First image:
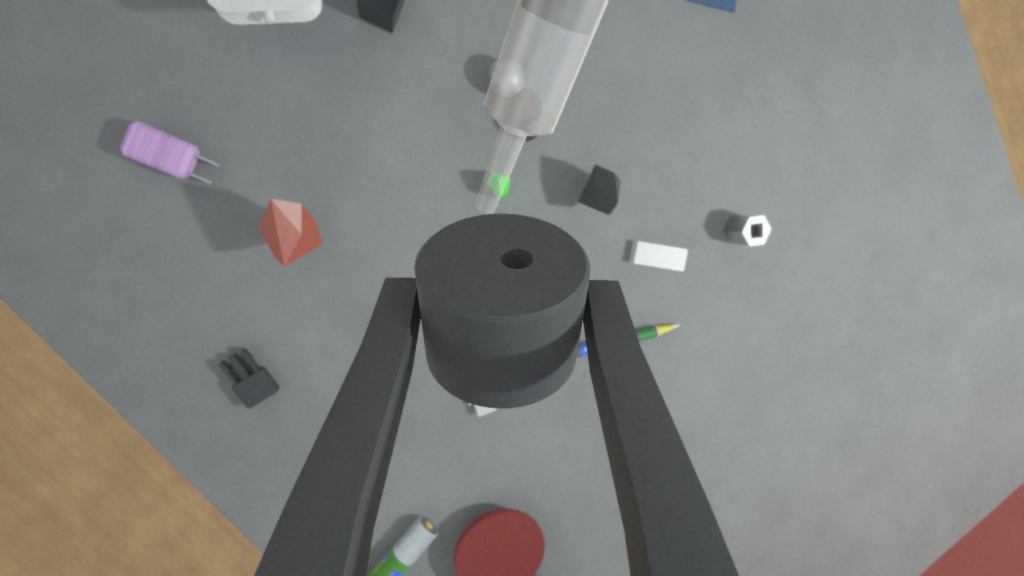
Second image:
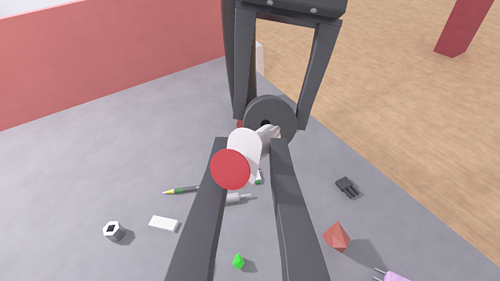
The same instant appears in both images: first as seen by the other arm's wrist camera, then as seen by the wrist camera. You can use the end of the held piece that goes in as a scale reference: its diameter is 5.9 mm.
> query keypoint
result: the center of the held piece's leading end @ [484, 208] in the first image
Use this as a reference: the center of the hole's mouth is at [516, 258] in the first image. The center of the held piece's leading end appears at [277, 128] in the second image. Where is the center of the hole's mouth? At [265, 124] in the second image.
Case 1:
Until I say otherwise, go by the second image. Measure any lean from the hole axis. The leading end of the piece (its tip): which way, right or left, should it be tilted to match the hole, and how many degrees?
Left, 19°
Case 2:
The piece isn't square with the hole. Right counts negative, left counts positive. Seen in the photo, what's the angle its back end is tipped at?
19°
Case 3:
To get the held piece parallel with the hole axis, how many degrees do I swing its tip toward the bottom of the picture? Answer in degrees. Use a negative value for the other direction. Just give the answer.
0
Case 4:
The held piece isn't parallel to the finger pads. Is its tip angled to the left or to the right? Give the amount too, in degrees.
19° right
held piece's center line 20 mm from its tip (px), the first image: [513, 131]
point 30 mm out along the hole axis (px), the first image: [520, 151]
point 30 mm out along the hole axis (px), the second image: [267, 132]
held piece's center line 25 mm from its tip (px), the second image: [268, 136]
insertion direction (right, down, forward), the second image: [0.01, -0.26, 0.97]
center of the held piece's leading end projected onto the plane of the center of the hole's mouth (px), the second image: [275, 124]
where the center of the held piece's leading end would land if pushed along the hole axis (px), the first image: [485, 261]
